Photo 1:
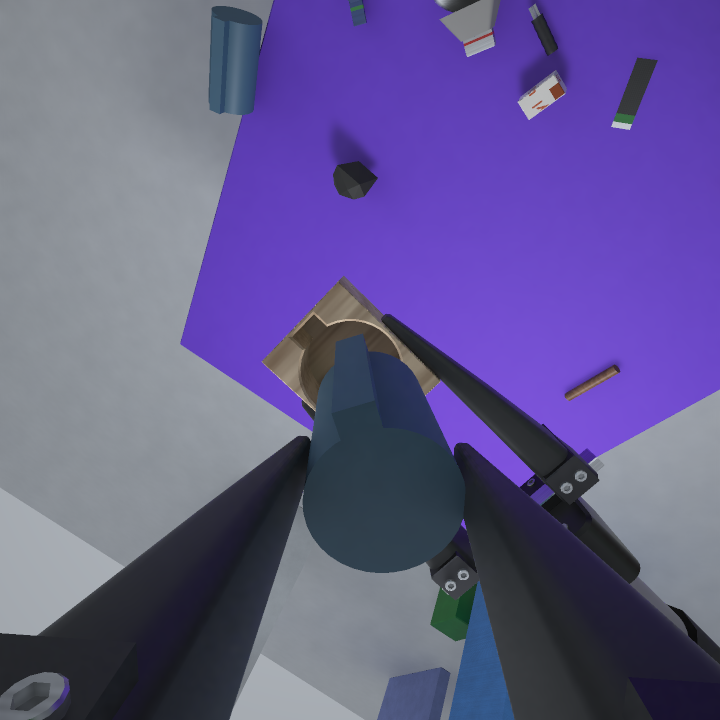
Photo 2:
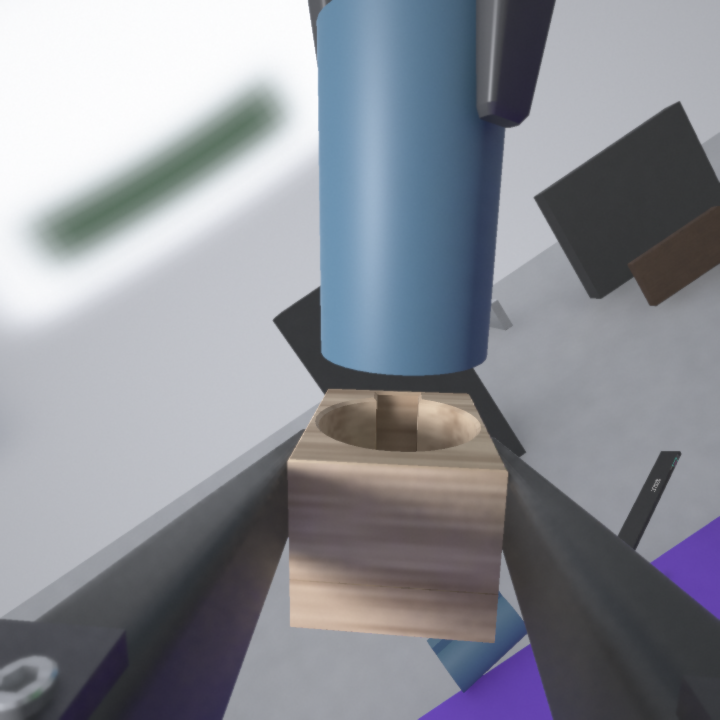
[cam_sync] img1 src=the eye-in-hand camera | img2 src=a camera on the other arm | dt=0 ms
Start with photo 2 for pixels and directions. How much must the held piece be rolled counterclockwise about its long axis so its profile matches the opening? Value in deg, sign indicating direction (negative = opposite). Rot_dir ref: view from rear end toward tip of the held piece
+29
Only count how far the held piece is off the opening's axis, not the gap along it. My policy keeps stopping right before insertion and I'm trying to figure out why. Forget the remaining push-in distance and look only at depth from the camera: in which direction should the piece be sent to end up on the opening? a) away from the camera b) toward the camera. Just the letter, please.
a
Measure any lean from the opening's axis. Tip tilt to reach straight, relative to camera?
4° toward the camera.
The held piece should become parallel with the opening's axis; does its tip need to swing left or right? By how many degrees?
0°
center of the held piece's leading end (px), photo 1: [369, 401]
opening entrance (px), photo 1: [351, 371]
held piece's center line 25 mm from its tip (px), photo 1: [373, 427]
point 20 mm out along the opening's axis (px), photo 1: [349, 384]
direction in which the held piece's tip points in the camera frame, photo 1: [-0.03, -0.27, 0.96]
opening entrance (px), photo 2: [396, 420]
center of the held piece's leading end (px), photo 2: [403, 350]
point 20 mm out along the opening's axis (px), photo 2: [399, 351]
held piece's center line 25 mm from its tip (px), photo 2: [406, 251]
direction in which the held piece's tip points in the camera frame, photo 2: [-0.01, 0.96, 0.27]
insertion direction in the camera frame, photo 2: [-0.01, 0.98, 0.20]
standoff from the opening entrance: 22 mm
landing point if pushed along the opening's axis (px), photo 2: [400, 433]
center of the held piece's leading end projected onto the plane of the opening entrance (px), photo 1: [369, 386]
